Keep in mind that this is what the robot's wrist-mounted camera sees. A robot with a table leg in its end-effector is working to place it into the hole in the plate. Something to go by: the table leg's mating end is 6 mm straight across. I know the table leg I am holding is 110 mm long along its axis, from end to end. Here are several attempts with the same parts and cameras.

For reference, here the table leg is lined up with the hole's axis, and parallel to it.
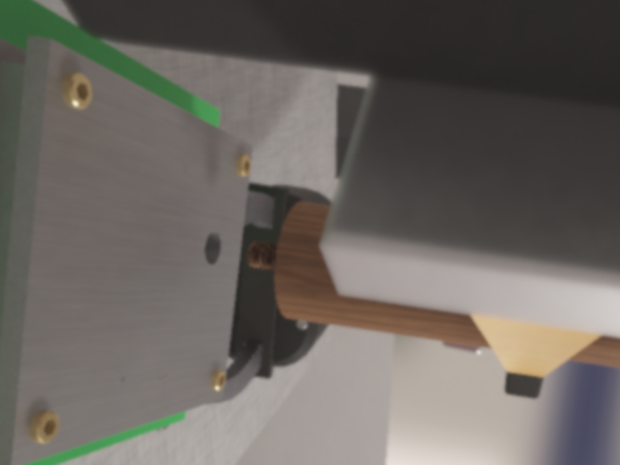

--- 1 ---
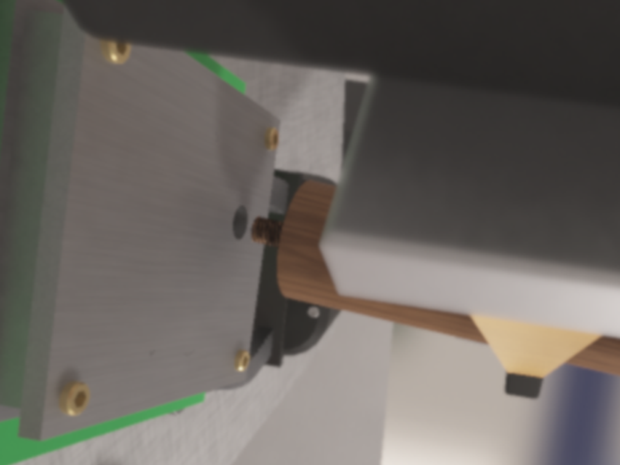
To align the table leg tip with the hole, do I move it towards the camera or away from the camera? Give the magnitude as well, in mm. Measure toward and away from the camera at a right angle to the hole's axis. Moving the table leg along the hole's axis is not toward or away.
2.4 mm towards
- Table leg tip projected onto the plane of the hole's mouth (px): (244, 226)

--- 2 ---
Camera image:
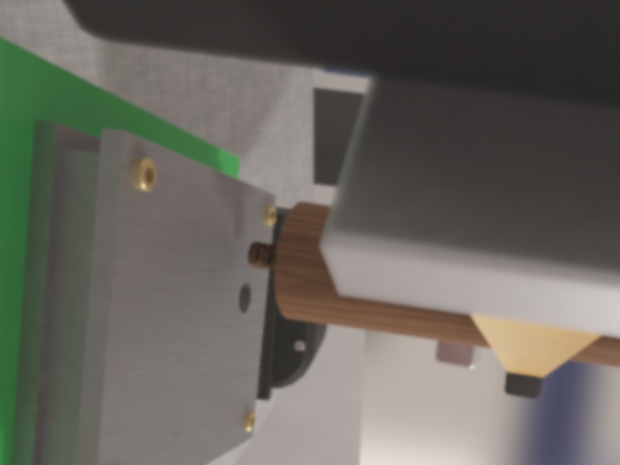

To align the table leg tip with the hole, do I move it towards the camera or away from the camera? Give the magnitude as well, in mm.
6.5 mm away
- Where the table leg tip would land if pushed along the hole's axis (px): (239, 252)

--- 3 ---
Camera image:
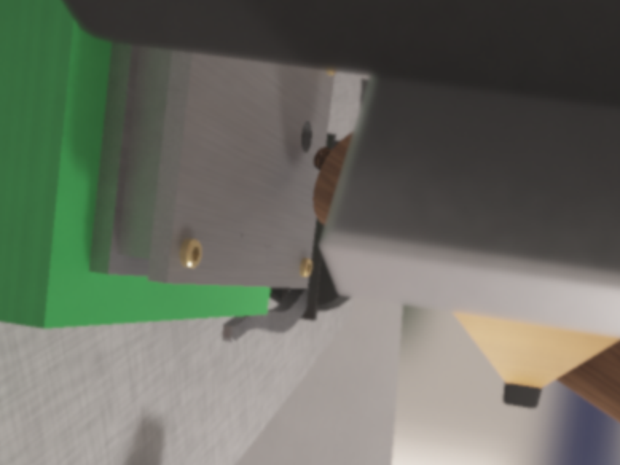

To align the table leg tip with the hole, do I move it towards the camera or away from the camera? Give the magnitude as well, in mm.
0.1 mm towards
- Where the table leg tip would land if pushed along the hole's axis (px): (305, 155)

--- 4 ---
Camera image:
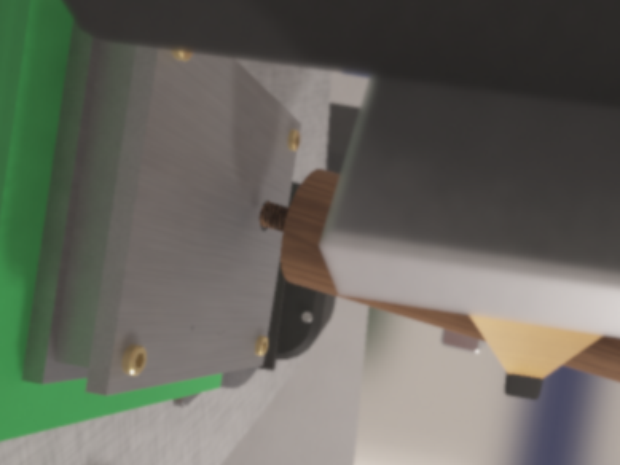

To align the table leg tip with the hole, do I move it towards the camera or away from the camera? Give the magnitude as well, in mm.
6.6 mm away
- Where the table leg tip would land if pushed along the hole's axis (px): (255, 211)
